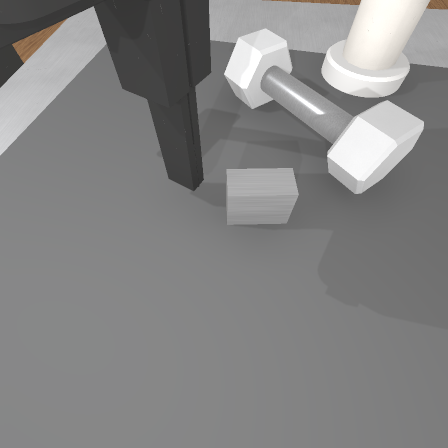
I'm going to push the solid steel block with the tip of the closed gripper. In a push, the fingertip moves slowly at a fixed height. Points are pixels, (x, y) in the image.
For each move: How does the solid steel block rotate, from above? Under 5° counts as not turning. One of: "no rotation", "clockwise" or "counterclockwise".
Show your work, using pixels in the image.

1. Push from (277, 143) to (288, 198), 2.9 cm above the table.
Center of mass: (258, 197)
Looking along the push, its line passes 1.8 cm left of the center of mass.
Pushing on the left turns it clockwise.
Answer: clockwise
